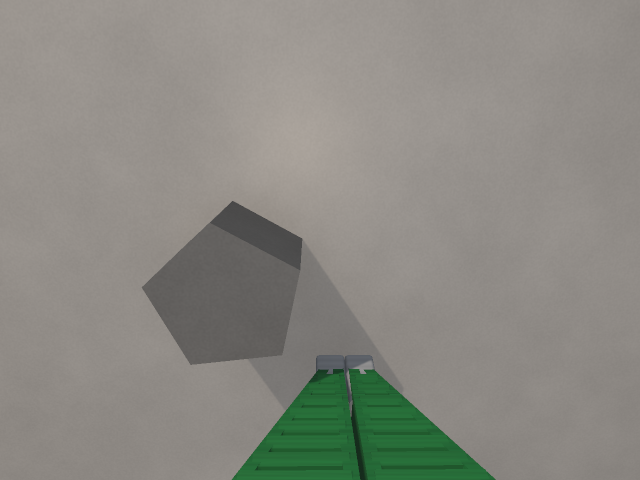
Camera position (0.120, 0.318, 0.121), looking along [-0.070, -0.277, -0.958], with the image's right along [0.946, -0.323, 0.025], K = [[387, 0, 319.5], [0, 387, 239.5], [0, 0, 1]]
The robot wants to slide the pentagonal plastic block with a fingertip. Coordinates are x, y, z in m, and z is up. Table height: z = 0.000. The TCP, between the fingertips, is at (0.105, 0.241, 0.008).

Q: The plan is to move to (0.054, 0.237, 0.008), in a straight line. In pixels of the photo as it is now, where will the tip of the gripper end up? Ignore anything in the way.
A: (208, 416)

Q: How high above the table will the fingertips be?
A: 0.008 m

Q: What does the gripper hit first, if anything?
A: Nothing
